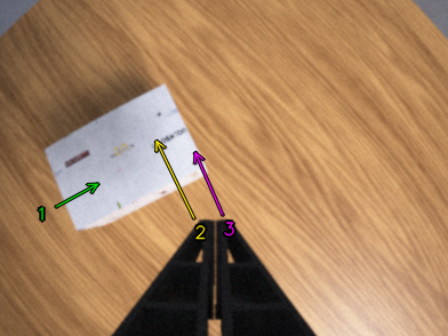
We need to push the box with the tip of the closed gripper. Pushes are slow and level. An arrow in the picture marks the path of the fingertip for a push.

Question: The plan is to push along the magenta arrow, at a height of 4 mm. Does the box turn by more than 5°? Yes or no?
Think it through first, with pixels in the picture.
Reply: The push goes from (222, 214) to (195, 152).
In the picture, it goes mostly up.
The center of mass is at (130, 162). Projected to the push's height, it's at (138, 166).
The push's line passes right of the center of mass.
Pushing up, right of the center of mass, turns it counterclockwise.
Answer: Yes
